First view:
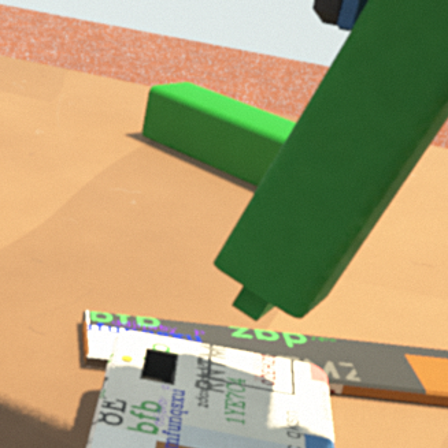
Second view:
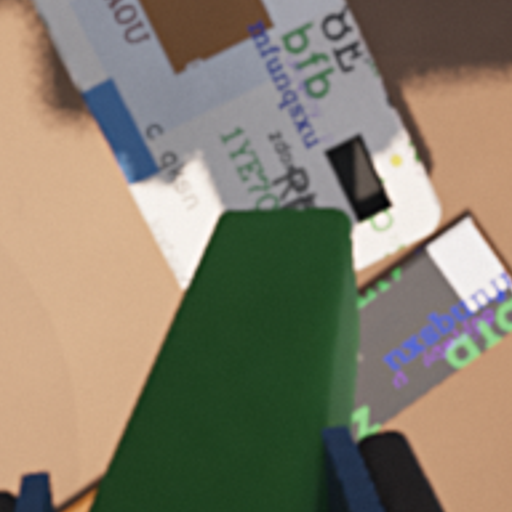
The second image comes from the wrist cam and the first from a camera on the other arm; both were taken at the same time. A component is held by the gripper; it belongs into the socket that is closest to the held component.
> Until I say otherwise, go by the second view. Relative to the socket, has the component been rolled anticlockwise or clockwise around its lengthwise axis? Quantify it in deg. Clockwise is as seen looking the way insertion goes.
Clockwise, 20°

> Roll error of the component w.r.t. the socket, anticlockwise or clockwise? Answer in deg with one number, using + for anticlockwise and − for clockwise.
-20

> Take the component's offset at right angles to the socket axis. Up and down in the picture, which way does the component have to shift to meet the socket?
Up

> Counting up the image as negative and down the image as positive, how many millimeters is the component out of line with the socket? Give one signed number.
+5.7 mm

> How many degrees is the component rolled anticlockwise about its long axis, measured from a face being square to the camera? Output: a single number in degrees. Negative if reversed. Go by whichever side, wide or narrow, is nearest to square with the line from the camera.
17

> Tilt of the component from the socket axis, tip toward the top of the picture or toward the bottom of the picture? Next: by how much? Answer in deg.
Up, 6°

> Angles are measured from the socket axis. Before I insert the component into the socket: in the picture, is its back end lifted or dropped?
Dropped

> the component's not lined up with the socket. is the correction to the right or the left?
to the right

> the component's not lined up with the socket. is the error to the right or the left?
to the left
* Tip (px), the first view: (254, 305)
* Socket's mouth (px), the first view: (159, 365)
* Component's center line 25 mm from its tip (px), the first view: (337, 175)
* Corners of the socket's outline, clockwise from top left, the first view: (147, 348), (177, 353), (172, 384), (141, 378)
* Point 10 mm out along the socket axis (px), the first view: (170, 314)
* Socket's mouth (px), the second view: (359, 179)
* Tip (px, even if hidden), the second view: (292, 258)
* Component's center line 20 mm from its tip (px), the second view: (271, 345)
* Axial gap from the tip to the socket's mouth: 14.2 mm
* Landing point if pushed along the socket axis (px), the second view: (275, 221)
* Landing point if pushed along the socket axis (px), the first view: (236, 380)

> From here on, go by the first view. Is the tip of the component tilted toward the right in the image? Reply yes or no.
no

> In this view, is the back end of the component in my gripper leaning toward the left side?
No
